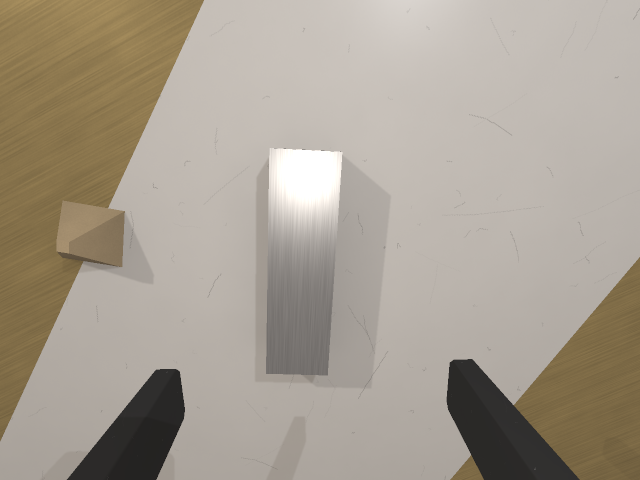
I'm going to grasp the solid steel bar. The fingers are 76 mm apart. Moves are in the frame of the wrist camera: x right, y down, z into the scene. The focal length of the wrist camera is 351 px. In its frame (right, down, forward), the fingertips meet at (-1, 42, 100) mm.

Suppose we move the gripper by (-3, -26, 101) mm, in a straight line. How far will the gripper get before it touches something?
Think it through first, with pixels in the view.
Path of the gripper's tip: (316, 386) to (313, 267)
Height above the table: 132 mm to 27 mm
Nothing is in the way.
Answer: All the way
